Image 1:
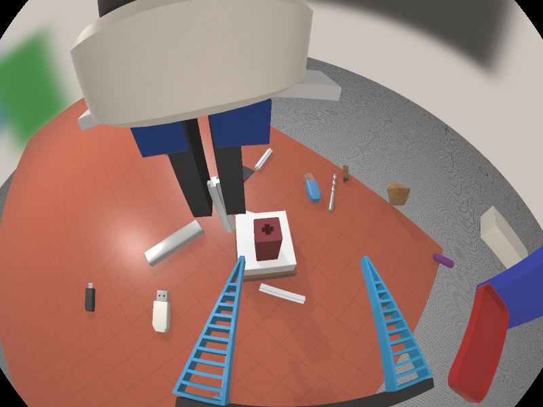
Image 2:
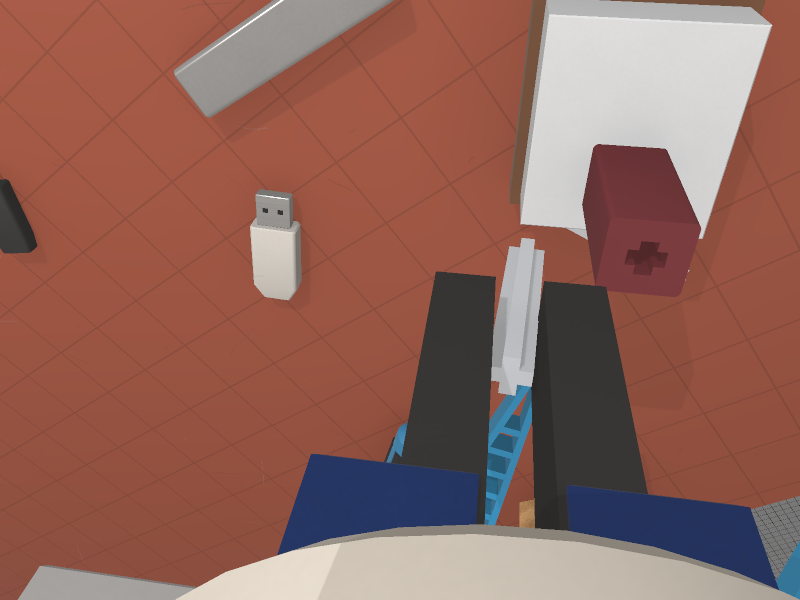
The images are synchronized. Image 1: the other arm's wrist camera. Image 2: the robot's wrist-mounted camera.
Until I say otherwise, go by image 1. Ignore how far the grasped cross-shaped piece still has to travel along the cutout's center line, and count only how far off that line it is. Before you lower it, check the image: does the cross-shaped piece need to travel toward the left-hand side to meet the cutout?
No
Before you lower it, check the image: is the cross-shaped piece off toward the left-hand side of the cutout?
Yes
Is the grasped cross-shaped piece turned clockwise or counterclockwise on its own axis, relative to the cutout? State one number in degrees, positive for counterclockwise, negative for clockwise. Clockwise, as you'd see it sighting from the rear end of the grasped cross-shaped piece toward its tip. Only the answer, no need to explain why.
0
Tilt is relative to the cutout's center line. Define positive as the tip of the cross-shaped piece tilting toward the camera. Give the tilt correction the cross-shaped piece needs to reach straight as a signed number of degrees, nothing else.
-5
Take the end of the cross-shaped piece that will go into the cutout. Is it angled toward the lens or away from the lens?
Toward the lens
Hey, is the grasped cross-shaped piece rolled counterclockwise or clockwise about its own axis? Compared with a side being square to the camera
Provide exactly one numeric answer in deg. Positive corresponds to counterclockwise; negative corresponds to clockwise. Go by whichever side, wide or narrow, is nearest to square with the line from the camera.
-16
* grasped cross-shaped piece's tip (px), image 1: x=229, y=228
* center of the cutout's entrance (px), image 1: x=267, y=229
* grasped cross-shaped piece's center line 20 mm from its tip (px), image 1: x=223, y=210
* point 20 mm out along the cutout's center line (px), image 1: x=269, y=214
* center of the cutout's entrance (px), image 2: x=646, y=258
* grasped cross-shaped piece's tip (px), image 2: x=526, y=254
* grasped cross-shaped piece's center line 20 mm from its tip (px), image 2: x=519, y=300
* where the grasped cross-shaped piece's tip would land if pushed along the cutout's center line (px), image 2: x=525, y=244
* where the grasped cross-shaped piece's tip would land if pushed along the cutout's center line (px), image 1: x=230, y=231
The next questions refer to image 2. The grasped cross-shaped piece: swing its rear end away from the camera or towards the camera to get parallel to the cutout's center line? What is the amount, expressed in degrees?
6° away
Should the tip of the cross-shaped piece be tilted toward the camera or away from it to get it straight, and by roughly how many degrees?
Toward the camera, 6°
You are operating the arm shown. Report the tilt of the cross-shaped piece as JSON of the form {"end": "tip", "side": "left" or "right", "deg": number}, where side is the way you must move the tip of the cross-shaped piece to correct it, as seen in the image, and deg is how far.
{"end": "tip", "side": "left", "deg": 3}
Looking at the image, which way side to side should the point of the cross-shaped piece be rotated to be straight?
Left
